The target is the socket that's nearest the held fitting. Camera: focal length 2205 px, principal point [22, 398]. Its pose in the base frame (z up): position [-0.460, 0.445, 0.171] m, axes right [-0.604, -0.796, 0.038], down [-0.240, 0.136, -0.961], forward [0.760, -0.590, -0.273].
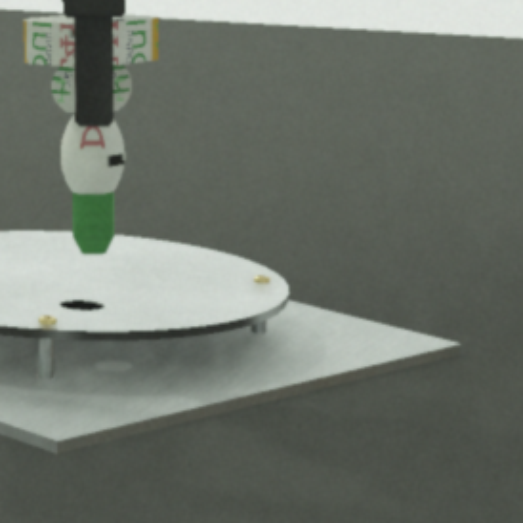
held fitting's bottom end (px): [93, 252]
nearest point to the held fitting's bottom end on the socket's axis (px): [84, 246]
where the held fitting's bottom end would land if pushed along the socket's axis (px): [90, 312]
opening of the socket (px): [82, 305]
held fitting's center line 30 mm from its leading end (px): [92, 150]
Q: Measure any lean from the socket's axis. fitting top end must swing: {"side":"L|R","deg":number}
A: {"side":"R","deg":3.3}
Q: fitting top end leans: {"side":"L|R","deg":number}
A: {"side":"L","deg":3.3}
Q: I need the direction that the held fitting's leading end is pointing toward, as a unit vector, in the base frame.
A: [-0.05, -0.03, -1.00]
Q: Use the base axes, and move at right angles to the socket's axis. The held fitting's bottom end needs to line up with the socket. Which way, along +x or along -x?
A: +x
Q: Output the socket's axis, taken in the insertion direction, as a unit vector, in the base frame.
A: [0.00, 0.00, -1.00]
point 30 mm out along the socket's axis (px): [86, 206]
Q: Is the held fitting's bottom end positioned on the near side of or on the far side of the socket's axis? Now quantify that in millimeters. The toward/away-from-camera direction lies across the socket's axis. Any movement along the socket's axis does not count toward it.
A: Can't tell exactly from this view: probably between 17.0 mm to the near side and 6.0 mm to the near side. I'd look again from closer, or from another side.
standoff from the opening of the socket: 18.0 mm
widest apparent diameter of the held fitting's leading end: 25 px
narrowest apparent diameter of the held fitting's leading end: 5 px
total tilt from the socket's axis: 3.6 degrees
